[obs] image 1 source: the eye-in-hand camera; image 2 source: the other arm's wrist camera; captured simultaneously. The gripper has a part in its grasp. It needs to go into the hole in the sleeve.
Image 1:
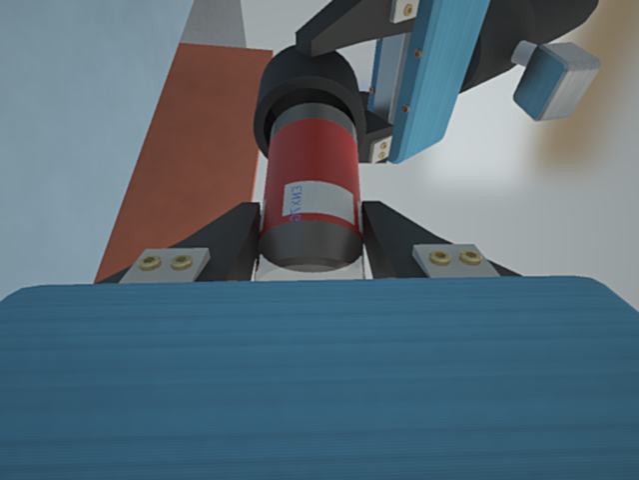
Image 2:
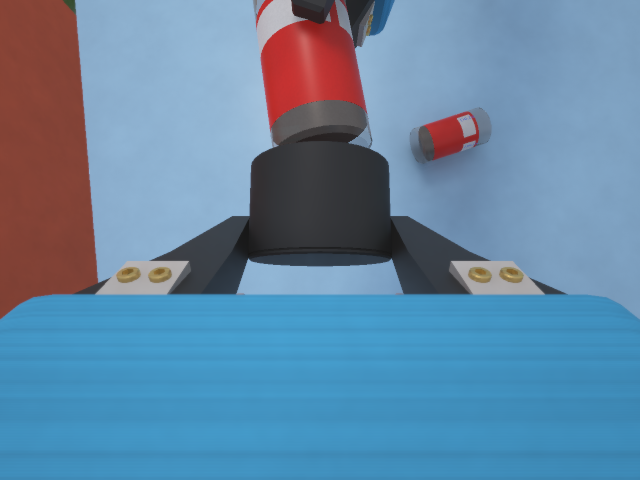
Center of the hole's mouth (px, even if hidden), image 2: (320, 170)
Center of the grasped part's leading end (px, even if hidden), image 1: (313, 136)
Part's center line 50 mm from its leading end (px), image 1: (311, 219)
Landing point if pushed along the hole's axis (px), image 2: (323, 168)
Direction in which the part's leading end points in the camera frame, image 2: [0.15, 0.97, -0.18]
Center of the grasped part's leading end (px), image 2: (323, 155)
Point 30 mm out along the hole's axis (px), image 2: (320, 104)
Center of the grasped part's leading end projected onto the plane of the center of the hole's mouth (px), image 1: (313, 130)
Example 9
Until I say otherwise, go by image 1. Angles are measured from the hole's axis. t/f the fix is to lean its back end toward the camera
true
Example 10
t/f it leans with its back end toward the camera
false
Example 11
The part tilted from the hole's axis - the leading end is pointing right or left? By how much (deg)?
Right, 2 degrees
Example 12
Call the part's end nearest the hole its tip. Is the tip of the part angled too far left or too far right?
Too far right
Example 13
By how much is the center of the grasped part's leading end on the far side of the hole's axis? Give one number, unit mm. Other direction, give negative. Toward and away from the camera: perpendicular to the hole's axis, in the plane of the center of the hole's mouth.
-1.6
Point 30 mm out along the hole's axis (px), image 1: (310, 170)
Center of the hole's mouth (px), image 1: (309, 133)
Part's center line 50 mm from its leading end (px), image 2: (306, 52)
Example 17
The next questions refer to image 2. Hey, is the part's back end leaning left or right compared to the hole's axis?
Left
